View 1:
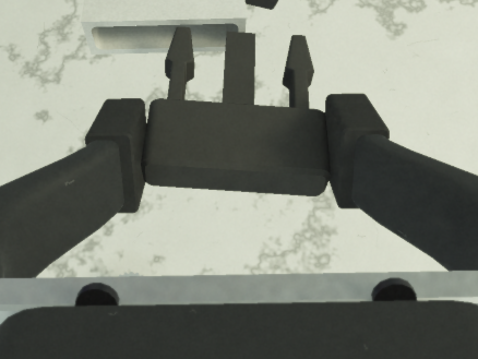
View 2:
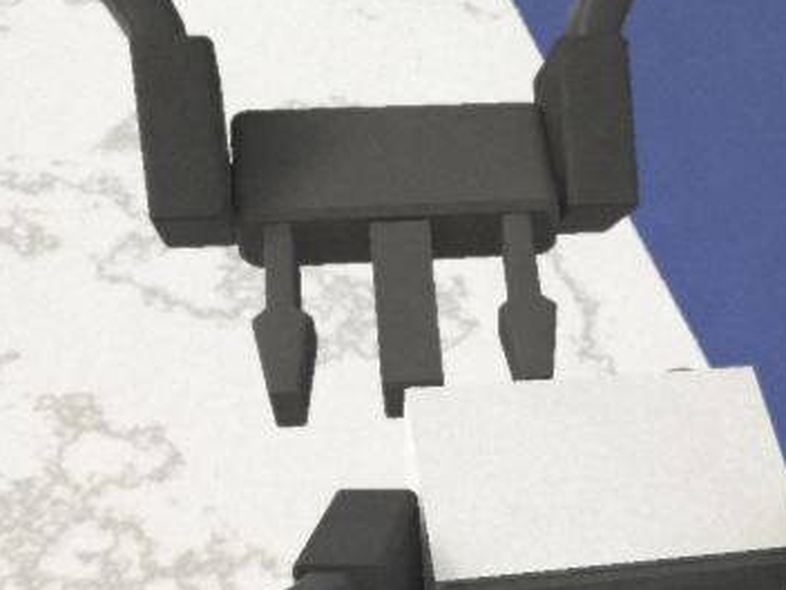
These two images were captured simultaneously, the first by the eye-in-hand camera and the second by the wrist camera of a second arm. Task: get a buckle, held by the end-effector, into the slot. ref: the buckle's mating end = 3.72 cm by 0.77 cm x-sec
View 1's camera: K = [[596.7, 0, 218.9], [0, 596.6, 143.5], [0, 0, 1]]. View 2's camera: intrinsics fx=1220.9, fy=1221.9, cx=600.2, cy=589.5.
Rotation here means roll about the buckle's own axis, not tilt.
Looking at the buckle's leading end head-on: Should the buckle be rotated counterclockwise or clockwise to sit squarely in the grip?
clockwise

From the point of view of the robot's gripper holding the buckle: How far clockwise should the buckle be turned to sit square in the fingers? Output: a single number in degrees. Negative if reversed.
-4
